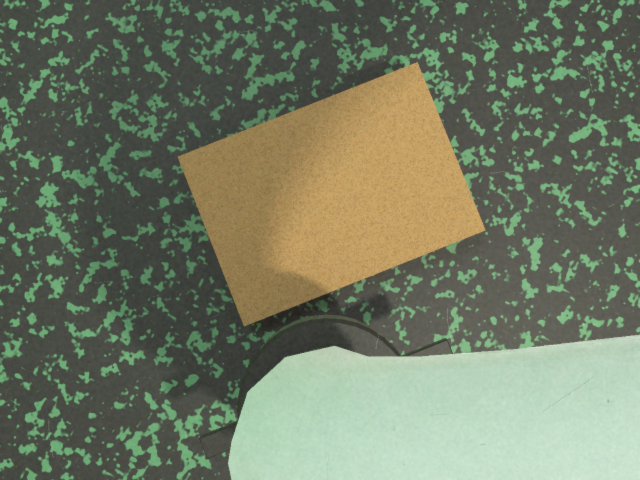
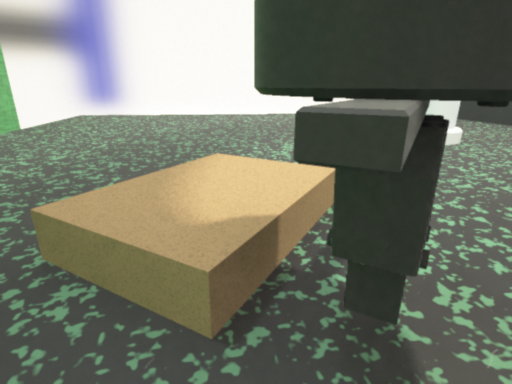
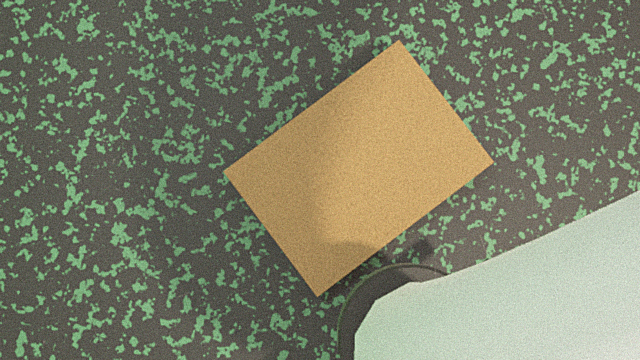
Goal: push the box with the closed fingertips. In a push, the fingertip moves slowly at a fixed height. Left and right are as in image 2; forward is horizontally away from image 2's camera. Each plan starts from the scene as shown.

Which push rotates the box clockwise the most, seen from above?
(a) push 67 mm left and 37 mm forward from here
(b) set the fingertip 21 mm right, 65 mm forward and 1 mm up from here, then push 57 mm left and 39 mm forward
(a)
